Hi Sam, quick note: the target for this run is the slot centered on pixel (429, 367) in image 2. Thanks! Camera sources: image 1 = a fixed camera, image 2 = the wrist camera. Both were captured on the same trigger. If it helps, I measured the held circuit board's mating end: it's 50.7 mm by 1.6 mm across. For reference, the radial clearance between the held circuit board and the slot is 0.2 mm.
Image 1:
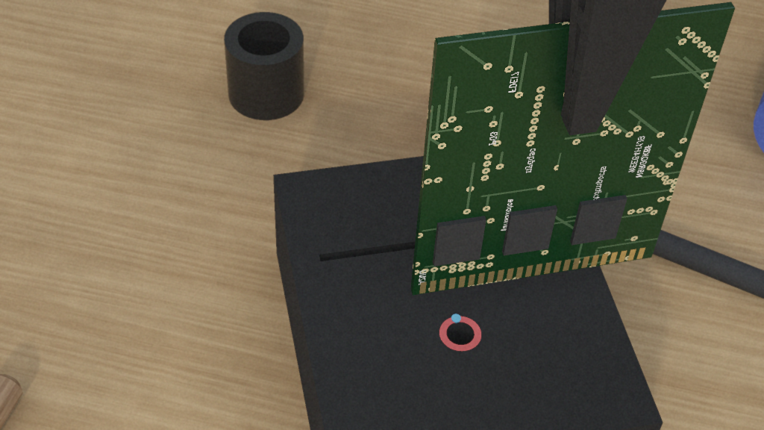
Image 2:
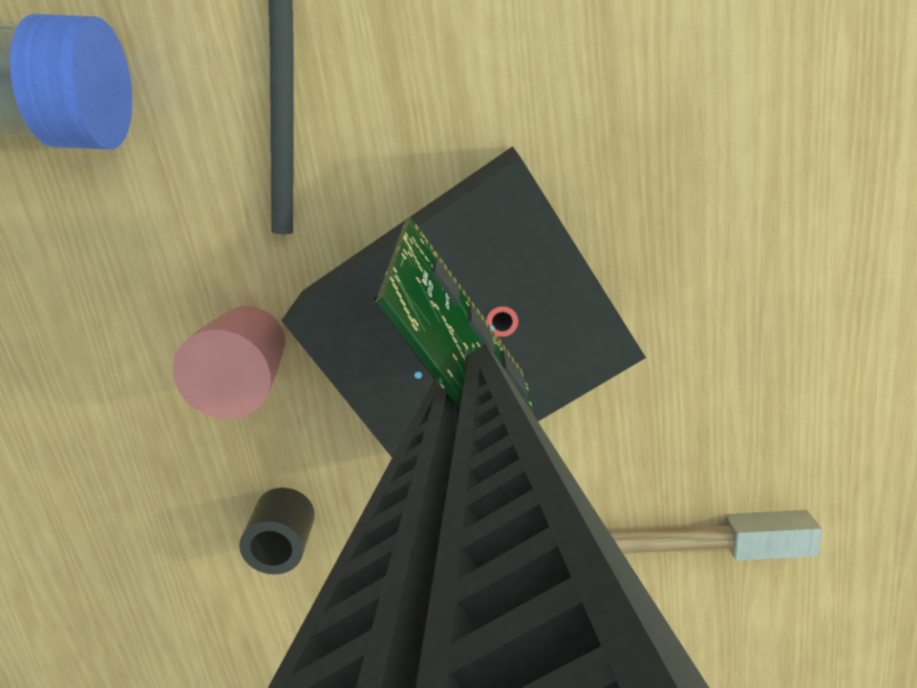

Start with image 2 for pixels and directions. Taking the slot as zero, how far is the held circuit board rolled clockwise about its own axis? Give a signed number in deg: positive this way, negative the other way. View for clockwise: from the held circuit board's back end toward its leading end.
-1
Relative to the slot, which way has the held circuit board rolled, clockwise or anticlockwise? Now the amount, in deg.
Anticlockwise, 1°
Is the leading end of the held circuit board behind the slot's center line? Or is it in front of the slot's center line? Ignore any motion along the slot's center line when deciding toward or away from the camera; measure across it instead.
In front
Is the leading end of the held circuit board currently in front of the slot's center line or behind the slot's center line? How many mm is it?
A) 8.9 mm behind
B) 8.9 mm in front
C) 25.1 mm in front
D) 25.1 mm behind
C
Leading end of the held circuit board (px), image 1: [532, 273]
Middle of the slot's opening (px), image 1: [433, 242]
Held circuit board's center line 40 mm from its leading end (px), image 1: [562, 136]
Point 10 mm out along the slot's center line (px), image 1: [436, 213]
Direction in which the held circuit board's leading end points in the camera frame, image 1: [-0.04, 0.65, 0.76]
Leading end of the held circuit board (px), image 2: [467, 300]
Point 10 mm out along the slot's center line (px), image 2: [427, 381]
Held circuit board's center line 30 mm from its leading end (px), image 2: [469, 341]
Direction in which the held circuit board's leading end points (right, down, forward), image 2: [0.00, -0.36, 0.93]
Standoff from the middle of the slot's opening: 14.5 mm
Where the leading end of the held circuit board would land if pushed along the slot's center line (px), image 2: [466, 284]
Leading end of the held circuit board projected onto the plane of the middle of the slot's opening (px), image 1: [523, 315]
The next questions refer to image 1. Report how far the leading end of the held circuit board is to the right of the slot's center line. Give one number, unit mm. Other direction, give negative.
+21.8
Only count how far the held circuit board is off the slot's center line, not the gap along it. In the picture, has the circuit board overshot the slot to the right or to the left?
It has overshot to the right.
